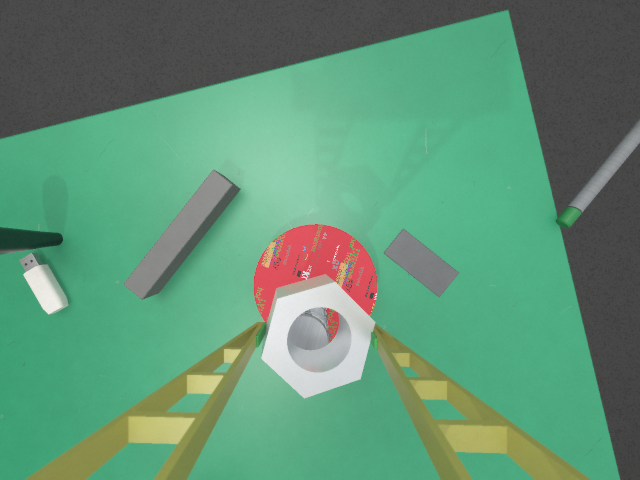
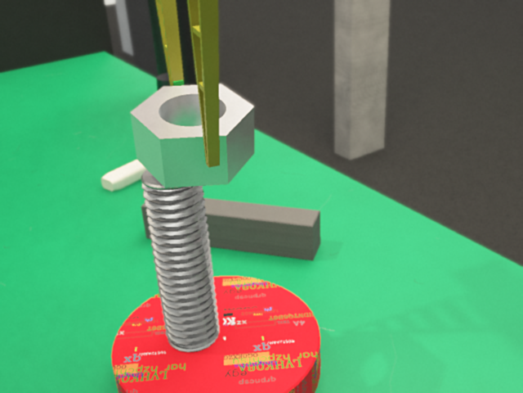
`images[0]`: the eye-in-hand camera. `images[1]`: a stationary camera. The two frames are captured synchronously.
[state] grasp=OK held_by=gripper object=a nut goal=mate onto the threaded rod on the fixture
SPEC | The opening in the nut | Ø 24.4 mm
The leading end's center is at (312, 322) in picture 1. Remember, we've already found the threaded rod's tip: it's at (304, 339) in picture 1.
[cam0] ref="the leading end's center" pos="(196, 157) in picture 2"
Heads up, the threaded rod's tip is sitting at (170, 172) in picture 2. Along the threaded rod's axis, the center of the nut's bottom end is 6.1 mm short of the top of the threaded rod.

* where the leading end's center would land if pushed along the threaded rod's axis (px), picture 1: (312, 318)
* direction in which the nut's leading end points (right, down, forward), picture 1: [-0.14, -0.01, 0.99]
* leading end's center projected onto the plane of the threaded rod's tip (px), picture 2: (198, 171)
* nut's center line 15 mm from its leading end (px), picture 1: (317, 334)
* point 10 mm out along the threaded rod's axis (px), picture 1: (302, 348)
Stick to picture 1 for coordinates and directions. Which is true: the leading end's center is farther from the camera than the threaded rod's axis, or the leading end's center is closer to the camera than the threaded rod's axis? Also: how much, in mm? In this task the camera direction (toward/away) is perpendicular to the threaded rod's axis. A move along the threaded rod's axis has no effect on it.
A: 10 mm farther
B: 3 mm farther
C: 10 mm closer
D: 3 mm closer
C
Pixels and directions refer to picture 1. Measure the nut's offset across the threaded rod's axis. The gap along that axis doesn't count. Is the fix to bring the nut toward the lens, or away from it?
Away from the lens, 10 mm.
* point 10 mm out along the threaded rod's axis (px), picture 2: (167, 148)
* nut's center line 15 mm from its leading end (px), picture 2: (193, 122)
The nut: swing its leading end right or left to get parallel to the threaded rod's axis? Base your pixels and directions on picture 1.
right
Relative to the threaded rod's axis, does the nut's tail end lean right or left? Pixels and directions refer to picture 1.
right
